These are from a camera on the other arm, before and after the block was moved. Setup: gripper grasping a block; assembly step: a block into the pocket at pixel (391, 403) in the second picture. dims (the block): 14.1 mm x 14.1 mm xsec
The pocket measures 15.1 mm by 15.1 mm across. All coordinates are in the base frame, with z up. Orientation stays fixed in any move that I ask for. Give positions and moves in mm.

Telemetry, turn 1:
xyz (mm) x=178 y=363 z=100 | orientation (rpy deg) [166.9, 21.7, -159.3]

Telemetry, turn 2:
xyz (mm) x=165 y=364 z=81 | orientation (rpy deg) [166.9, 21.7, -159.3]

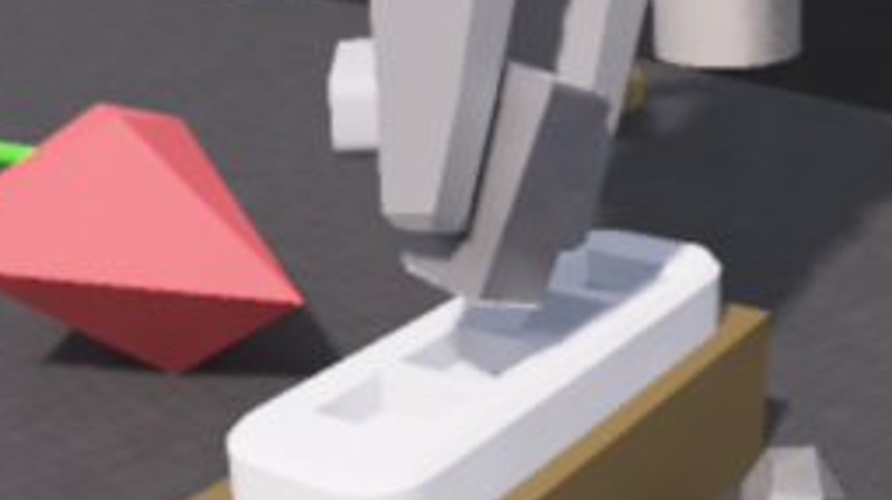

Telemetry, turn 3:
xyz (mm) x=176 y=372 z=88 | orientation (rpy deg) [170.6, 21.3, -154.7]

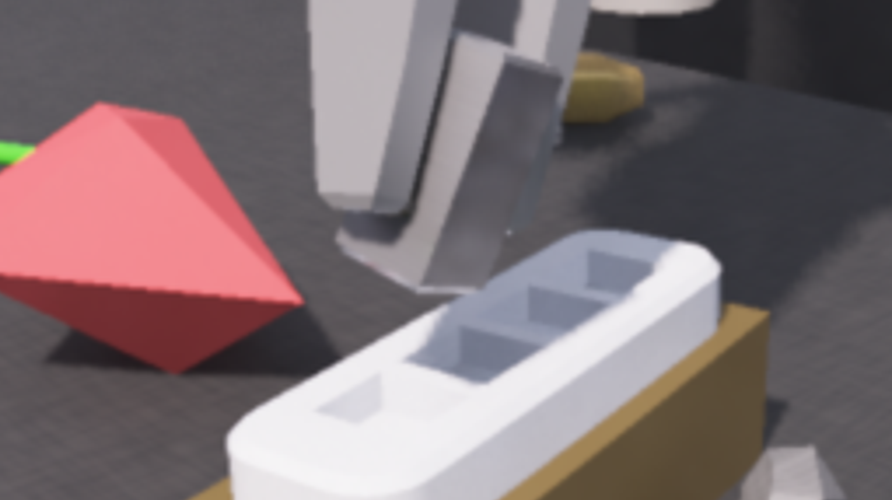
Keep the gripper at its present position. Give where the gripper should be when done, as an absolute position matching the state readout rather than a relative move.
x=176 y=372 z=88
